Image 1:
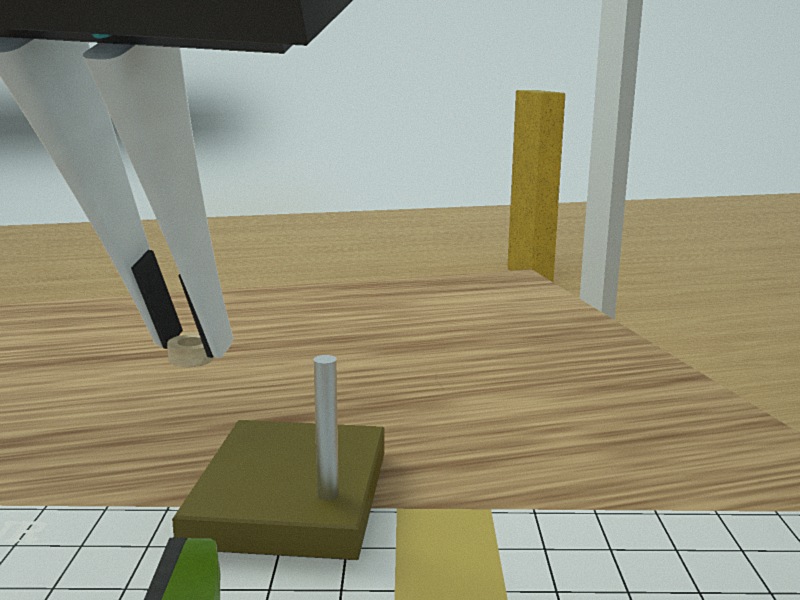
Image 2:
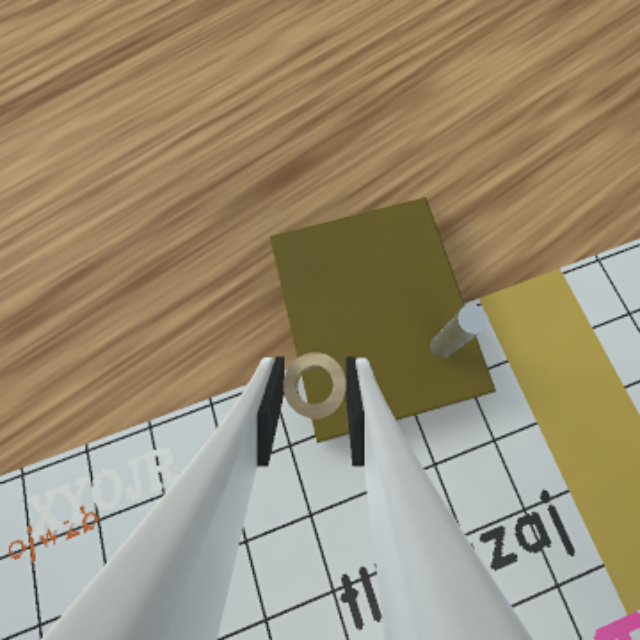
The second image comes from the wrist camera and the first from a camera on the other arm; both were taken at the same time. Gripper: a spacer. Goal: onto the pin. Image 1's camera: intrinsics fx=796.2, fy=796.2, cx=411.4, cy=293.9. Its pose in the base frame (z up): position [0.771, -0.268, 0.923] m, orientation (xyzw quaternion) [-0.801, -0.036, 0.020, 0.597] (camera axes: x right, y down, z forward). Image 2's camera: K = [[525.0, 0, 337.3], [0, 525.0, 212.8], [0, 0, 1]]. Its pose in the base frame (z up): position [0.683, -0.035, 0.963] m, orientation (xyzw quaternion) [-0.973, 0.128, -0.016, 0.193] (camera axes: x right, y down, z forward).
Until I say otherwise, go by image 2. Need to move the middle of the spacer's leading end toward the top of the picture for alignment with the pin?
yes
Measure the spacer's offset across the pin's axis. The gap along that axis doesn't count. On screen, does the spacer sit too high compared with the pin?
No
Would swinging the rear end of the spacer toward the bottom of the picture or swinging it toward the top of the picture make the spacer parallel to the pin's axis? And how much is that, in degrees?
0°
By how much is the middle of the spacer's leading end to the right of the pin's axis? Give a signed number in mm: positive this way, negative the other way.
-41.5
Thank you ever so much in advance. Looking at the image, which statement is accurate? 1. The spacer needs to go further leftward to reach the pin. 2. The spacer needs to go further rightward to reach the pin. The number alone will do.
2
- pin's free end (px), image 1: [325, 359]
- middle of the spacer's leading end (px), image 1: [191, 359]
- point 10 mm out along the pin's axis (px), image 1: [324, 331]
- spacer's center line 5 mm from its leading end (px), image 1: [191, 345]
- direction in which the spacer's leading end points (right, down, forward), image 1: [-0.03, 0.96, 0.29]
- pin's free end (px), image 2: [472, 319]
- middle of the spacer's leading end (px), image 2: [315, 386]
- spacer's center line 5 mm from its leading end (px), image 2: [314, 385]
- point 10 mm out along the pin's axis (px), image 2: [481, 311]
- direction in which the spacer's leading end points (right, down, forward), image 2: [0.00, 0.39, 0.92]
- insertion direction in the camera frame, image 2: [0.02, 0.38, 0.92]
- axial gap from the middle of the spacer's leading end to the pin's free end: 0.3 mm
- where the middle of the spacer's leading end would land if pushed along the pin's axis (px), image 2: [315, 386]
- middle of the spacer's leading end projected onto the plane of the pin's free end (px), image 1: [191, 360]
